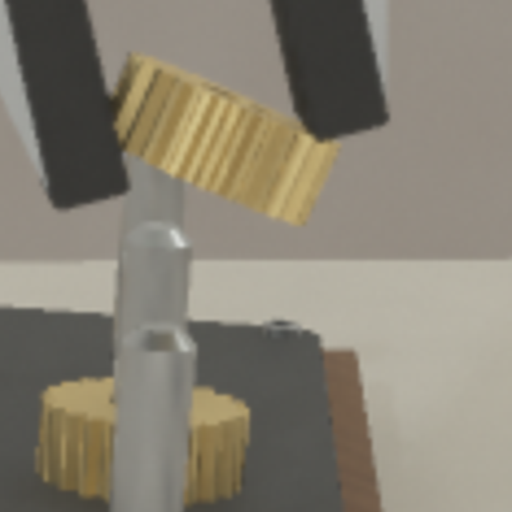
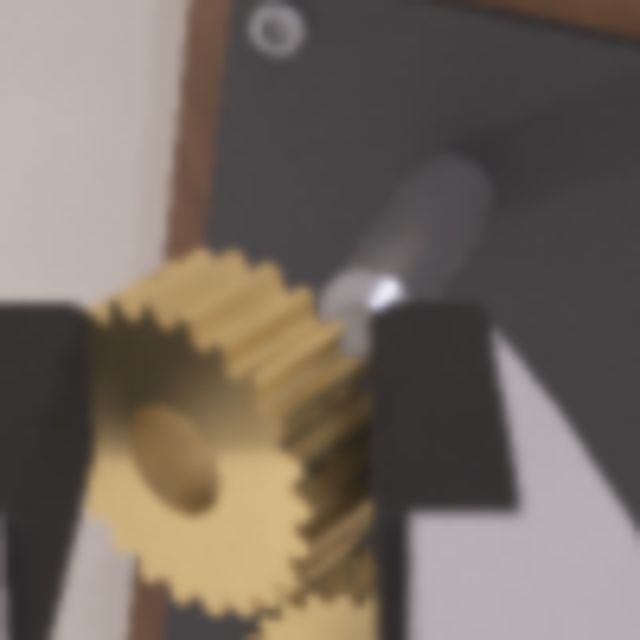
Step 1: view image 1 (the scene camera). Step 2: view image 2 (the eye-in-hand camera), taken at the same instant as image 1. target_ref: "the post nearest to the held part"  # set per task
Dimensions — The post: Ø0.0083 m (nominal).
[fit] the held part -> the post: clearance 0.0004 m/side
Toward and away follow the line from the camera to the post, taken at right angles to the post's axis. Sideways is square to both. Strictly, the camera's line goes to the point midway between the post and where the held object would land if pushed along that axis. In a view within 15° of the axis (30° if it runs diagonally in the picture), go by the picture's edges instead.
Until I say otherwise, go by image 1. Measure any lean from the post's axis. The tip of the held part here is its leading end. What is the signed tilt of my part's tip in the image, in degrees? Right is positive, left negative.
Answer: -19°

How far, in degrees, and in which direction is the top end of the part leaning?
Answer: 19° to the right

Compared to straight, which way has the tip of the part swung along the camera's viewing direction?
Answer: Toward the camera

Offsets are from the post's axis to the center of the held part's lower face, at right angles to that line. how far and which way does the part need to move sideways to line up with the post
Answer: 2.9 mm left

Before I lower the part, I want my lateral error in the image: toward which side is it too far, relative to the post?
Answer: The right.

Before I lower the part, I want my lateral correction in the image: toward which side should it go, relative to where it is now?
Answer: The left.
